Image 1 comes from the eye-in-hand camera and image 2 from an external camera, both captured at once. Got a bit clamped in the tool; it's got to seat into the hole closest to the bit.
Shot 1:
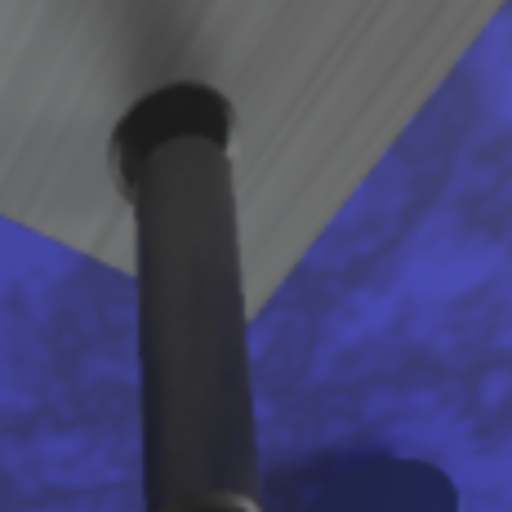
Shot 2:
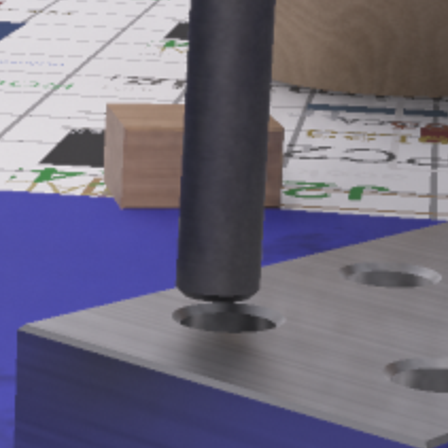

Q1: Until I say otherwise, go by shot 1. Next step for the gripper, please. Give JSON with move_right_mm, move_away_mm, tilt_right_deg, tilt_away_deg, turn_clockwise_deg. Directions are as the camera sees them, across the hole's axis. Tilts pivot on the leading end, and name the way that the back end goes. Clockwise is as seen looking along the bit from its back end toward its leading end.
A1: {"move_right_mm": -0.4, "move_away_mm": -1.2, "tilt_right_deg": 3, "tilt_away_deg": 1, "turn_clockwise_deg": 0}
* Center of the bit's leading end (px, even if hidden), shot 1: [182, 179]
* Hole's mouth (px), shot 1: [173, 150]
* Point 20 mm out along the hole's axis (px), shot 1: [195, 310]
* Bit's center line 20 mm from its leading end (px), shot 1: [192, 343]
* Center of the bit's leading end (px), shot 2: [217, 295]
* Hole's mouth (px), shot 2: [228, 317]
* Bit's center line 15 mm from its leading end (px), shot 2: [225, 141]
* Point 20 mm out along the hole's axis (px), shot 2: [237, 114]
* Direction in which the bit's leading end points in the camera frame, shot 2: [-0.06, 1.00, 0.08]
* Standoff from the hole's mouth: 2 mm
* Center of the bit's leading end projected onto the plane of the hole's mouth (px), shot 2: [216, 318]
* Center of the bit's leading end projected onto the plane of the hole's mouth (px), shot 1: [180, 162]
